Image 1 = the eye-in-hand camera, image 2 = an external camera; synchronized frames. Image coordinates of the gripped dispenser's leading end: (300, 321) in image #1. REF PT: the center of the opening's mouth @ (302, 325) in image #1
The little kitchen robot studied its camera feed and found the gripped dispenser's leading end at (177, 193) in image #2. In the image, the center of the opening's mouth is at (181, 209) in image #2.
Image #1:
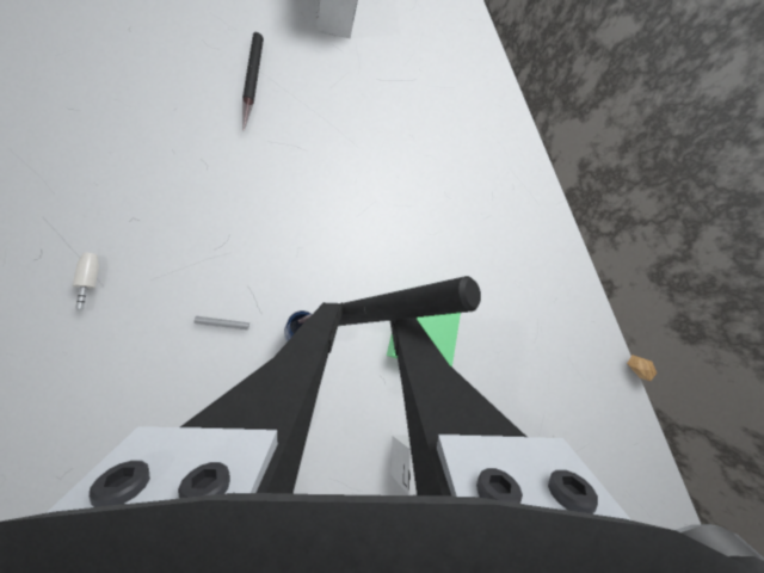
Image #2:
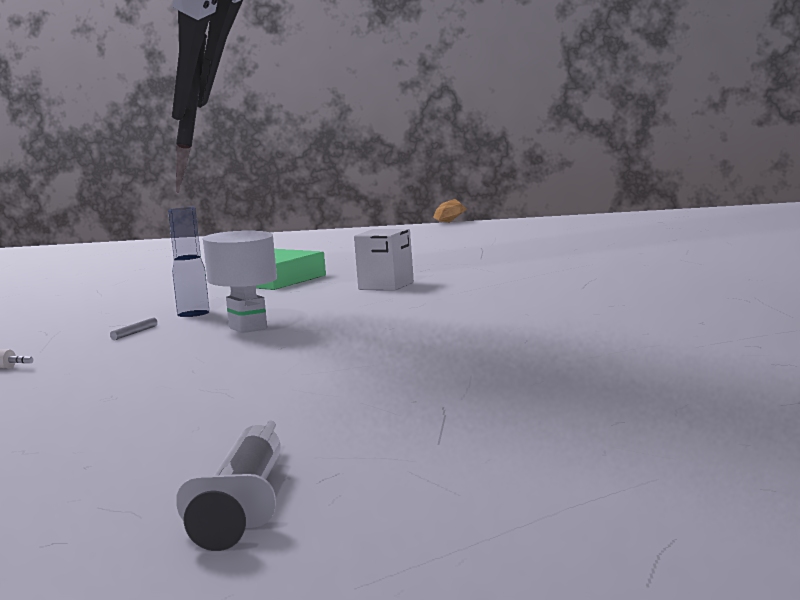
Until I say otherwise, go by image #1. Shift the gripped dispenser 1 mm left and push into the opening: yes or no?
No. That move goes the wrong way. Tilt the gripped dispenser's rear end 23° left, pivoting on its tip. Move the gripped dispenser 1 mm right. Then guide it straight in.
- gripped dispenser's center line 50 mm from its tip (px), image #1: (359, 311)
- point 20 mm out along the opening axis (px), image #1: (304, 320)
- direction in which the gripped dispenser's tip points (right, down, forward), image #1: [-0.65, 0.16, 0.74]
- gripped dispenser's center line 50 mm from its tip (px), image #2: (188, 110)
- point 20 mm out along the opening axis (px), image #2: (178, 174)
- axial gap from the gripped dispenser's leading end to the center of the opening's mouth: 10 mm
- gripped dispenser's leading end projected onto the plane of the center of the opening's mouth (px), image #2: (179, 209)
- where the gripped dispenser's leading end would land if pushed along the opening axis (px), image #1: (299, 323)
